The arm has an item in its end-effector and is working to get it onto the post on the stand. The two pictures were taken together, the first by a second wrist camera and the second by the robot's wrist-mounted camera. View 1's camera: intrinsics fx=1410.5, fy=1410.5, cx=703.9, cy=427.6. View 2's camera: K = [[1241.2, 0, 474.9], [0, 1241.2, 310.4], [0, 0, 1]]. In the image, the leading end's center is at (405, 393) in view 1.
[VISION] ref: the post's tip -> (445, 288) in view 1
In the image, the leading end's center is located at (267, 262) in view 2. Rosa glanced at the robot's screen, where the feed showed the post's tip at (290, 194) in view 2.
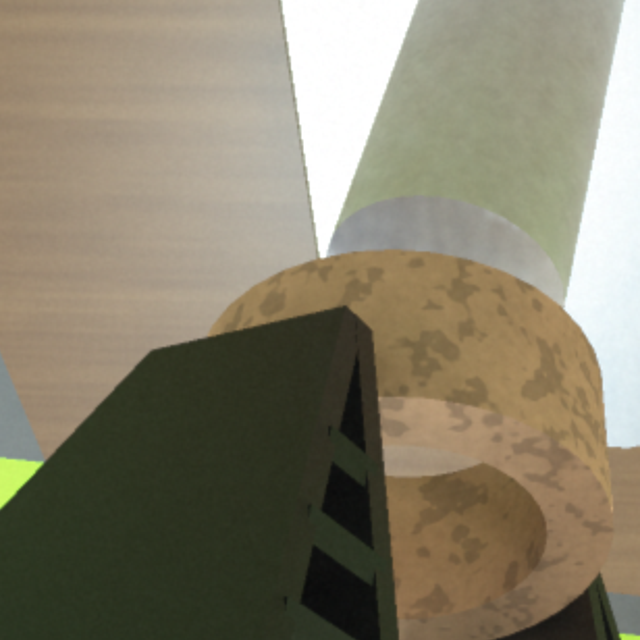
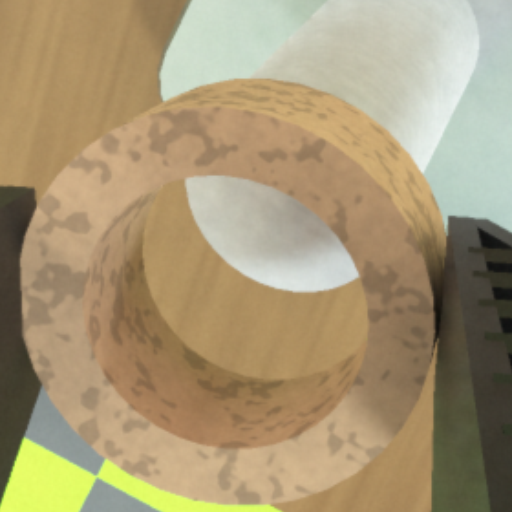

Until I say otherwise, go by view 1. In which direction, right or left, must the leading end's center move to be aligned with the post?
Right
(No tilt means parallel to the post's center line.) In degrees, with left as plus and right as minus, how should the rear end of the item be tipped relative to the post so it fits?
+10°
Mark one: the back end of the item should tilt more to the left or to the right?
left
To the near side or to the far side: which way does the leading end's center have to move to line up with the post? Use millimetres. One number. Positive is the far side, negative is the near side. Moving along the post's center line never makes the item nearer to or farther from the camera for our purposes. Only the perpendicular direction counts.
-2
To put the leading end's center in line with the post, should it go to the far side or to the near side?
Near side
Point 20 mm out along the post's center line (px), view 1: (384, 505)
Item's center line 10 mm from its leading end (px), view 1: (400, 507)
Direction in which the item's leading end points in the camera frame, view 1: [-0.11, -0.76, 0.64]
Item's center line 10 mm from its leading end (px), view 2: (234, 304)
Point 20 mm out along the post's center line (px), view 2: (208, 309)
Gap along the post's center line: 9 mm
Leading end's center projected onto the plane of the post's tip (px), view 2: (299, 213)
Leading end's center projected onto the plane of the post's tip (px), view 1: (431, 300)
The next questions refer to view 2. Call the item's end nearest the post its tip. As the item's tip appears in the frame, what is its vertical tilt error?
Tip tilted down
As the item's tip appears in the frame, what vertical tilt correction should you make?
Tip tilted up
